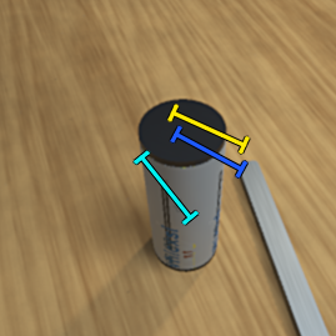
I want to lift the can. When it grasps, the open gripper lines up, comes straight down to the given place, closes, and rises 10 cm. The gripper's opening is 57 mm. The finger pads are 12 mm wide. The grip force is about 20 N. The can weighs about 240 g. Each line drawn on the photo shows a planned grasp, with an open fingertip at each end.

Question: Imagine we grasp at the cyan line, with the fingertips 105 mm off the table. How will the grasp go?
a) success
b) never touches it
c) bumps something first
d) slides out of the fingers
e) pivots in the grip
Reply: c
